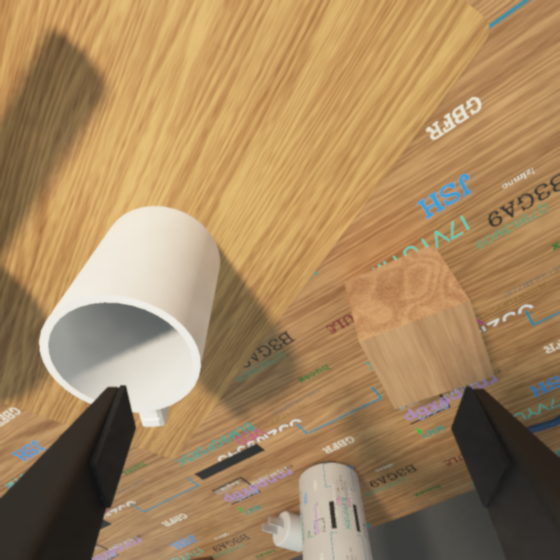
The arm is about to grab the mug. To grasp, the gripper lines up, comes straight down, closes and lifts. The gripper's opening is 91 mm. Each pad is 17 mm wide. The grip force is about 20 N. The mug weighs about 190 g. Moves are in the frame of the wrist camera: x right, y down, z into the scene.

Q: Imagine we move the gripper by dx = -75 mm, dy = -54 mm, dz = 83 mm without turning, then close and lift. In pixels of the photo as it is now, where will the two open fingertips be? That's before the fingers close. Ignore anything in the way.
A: (31, 239) and (227, 242)

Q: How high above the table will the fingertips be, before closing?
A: 53 mm

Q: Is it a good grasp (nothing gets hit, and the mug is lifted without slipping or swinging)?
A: No.

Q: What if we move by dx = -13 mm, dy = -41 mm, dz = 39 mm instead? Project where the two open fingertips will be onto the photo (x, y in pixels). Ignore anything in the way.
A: (132, 263) and (380, 266)

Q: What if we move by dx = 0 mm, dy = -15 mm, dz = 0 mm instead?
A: (131, 352) and (457, 354)

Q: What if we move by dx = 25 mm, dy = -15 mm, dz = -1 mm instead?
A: (222, 353) and (548, 355)
